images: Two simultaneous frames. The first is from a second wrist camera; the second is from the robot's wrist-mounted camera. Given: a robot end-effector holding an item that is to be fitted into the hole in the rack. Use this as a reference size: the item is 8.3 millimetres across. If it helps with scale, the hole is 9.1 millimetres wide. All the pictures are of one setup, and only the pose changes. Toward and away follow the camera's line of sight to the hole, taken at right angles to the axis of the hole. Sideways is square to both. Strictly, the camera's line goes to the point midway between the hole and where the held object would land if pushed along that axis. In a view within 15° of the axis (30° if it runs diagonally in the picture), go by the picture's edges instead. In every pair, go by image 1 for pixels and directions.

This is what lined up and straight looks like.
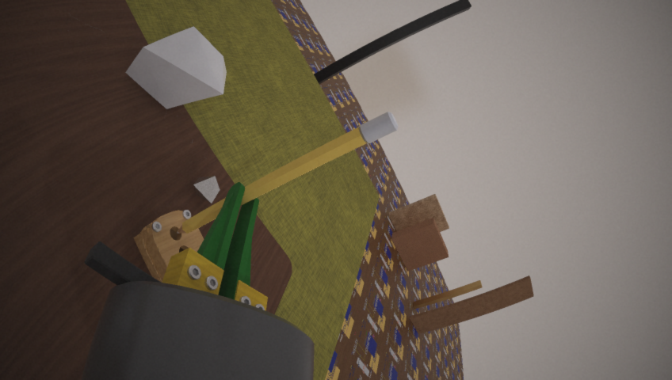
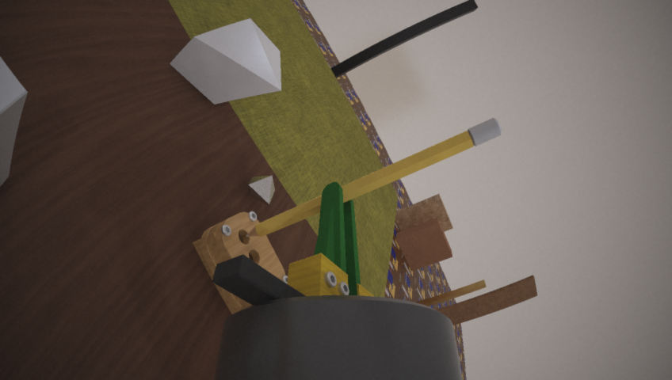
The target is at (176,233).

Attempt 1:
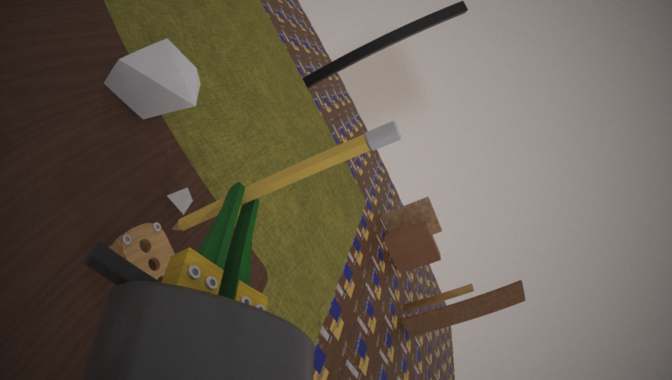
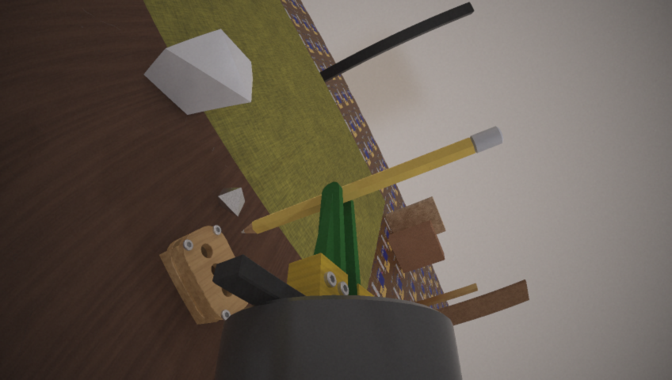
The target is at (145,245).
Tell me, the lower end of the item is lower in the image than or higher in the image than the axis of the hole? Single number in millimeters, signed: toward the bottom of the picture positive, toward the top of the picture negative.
-0.9
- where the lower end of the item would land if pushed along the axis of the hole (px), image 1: (155,238)
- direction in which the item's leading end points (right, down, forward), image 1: [-0.88, 0.34, 0.33]

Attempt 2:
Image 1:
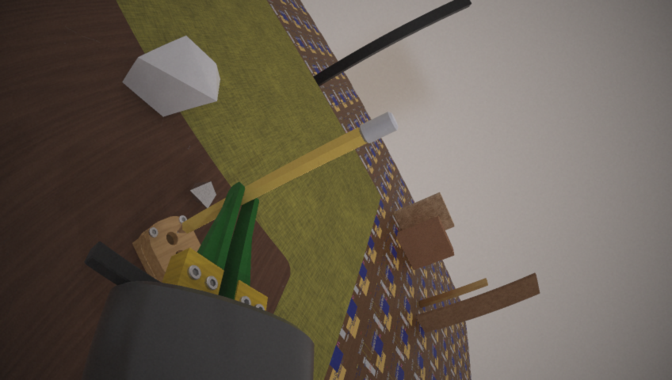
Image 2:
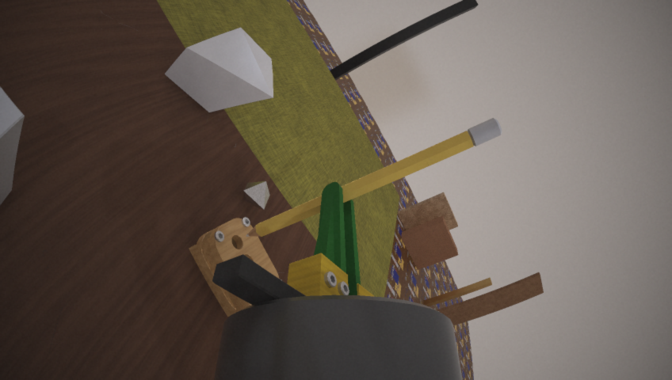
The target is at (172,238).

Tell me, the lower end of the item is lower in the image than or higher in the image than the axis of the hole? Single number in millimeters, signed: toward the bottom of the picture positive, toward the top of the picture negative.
-1.5
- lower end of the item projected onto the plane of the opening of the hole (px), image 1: (169,237)
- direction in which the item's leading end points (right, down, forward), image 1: [-0.85, 0.38, 0.36]

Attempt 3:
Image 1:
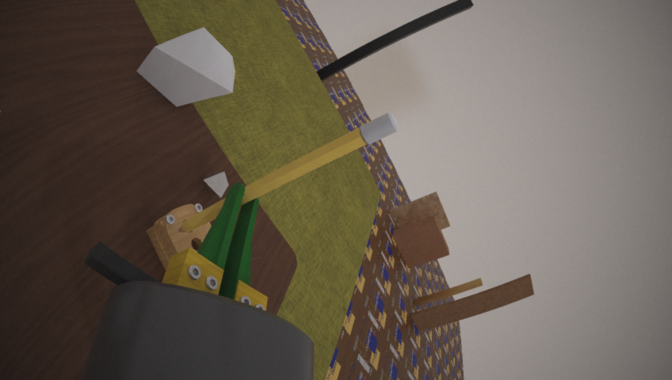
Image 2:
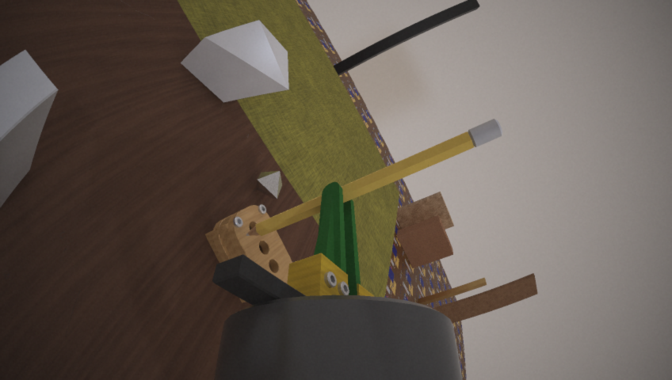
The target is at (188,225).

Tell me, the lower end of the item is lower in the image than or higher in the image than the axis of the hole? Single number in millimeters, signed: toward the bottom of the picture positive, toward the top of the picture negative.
0.0
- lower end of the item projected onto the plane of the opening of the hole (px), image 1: (176,232)
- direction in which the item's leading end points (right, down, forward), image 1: [-0.85, 0.37, 0.37]

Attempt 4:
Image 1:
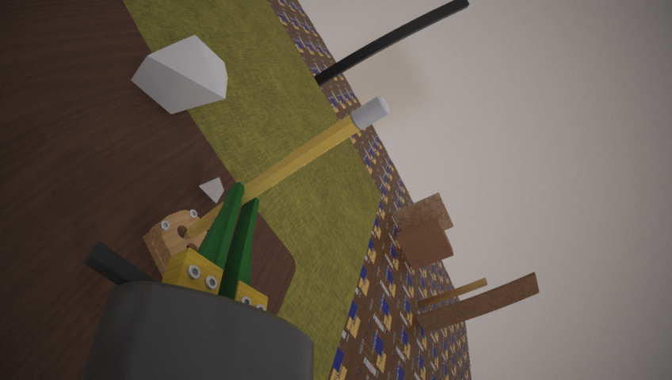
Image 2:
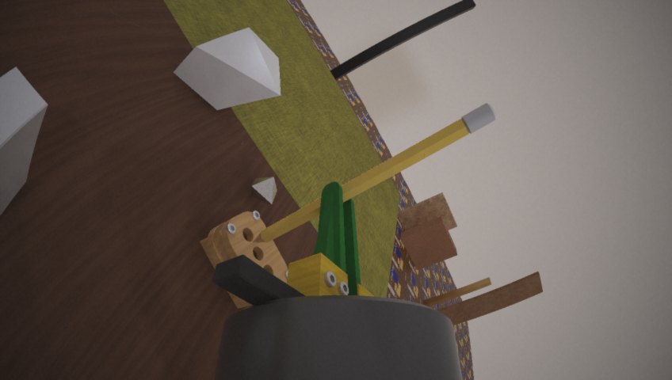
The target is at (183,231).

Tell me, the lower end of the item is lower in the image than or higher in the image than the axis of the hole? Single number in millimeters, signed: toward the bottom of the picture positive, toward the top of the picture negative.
4.4
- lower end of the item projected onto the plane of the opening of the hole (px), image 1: (178,242)
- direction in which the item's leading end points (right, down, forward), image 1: [-0.80, 0.45, 0.39]

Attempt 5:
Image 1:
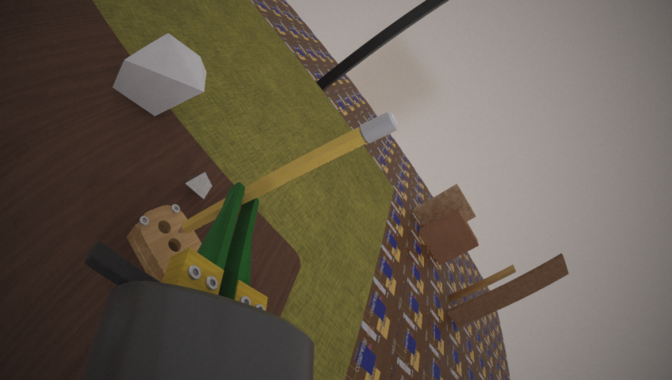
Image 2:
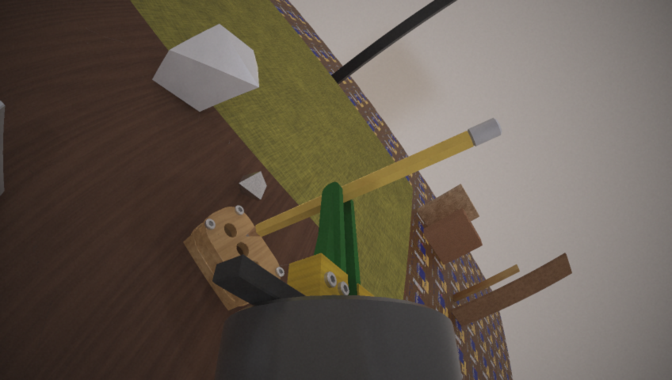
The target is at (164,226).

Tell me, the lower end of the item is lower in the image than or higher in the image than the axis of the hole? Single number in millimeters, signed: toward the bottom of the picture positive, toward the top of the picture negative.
8.4
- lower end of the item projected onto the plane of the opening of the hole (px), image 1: (174,235)
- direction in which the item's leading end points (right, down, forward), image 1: [-0.85, 0.38, 0.36]
